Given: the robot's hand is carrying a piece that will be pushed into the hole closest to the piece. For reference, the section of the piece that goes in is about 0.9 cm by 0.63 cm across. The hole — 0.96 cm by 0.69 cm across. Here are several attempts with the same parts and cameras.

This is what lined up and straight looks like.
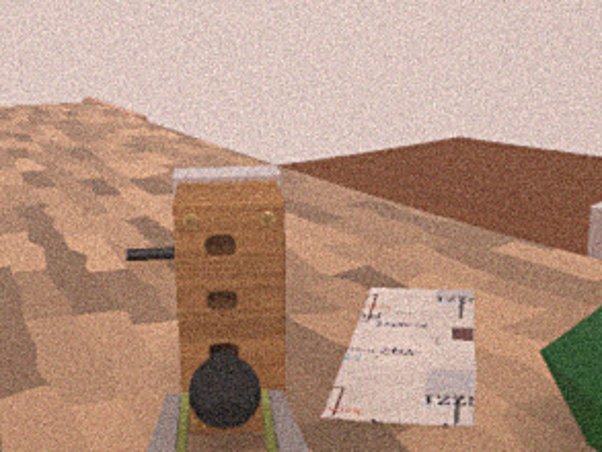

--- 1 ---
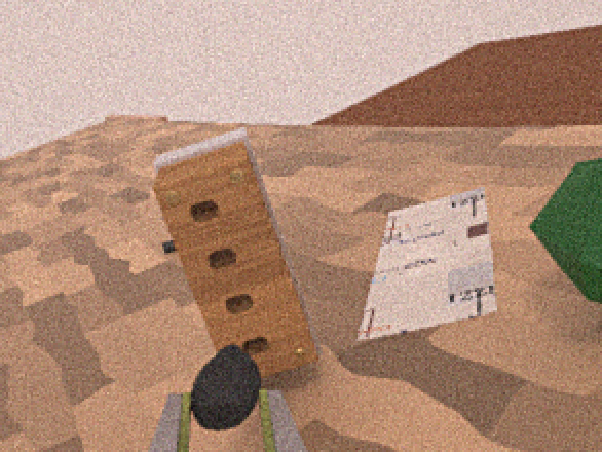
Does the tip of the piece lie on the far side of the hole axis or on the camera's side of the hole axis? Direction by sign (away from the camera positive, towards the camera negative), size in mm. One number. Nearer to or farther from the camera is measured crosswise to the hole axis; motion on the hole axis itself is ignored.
3
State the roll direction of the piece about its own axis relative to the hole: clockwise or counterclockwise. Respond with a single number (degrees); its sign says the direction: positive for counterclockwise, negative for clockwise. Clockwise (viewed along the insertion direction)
1
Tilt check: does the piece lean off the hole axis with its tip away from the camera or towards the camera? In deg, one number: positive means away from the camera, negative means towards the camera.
-3

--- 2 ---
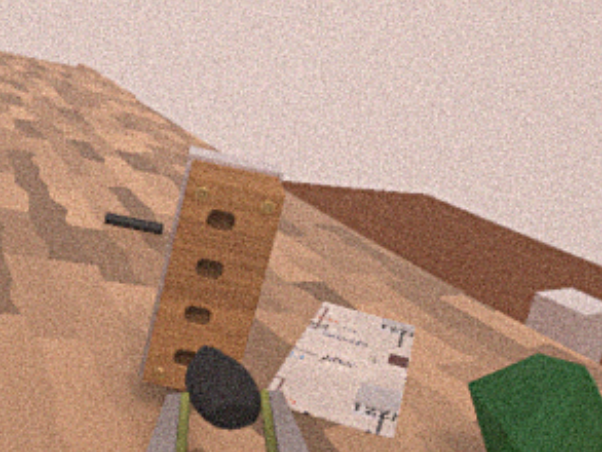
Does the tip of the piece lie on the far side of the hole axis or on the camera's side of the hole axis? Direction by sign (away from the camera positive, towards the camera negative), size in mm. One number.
-1
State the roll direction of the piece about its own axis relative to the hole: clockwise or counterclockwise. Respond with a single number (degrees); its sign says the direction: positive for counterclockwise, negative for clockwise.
4
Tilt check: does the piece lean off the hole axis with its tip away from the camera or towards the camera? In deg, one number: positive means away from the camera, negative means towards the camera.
-4

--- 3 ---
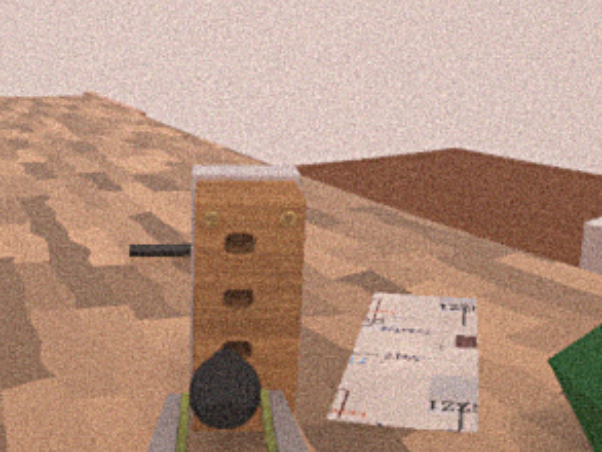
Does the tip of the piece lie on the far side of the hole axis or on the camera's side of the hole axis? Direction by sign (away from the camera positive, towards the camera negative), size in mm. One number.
0
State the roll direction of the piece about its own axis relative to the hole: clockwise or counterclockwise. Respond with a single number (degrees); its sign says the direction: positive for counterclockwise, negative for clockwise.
3
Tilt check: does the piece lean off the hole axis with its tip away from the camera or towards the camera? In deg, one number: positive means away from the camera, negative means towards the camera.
-1
